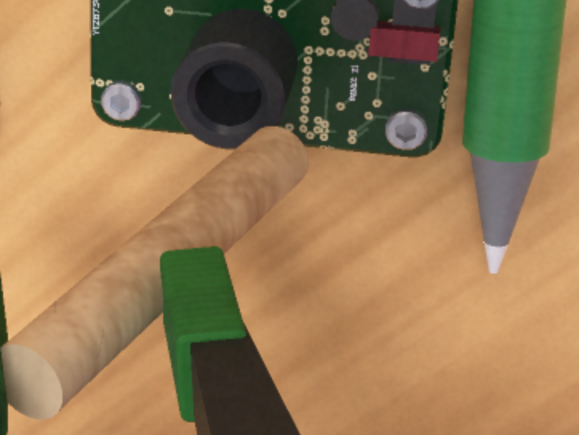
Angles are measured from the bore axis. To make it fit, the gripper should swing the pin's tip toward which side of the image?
Left
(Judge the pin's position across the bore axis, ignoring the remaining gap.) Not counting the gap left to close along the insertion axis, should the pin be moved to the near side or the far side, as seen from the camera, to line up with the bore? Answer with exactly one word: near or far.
near
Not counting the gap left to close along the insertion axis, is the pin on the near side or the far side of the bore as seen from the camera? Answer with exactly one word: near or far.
far
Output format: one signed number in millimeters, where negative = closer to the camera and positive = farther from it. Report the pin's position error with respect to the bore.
4
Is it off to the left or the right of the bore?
right
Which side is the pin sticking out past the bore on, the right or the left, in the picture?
right
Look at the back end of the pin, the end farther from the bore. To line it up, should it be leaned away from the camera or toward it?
Toward it
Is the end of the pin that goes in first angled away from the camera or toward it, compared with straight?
toward
